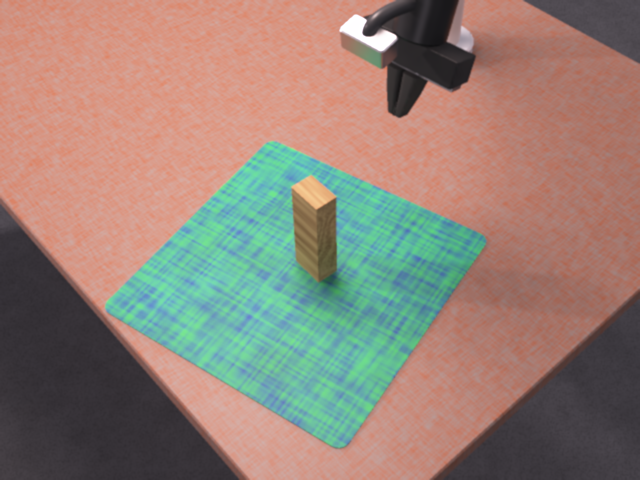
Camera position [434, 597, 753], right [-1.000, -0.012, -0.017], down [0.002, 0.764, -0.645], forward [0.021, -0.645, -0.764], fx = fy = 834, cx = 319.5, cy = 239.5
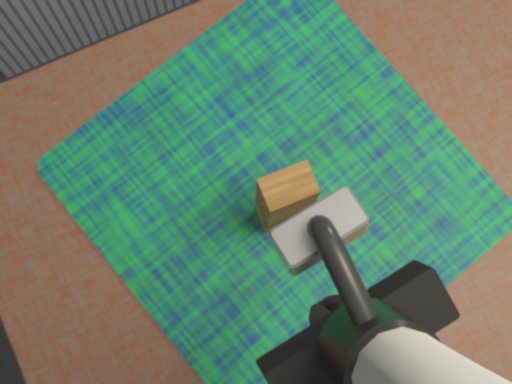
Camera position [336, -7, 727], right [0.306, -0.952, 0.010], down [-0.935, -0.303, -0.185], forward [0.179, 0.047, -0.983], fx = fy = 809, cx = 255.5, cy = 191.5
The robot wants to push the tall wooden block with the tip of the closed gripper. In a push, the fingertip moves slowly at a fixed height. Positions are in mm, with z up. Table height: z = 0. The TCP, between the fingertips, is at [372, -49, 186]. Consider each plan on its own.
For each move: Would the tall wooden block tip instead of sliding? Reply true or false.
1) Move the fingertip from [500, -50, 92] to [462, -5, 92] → true
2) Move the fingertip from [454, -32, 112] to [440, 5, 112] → true
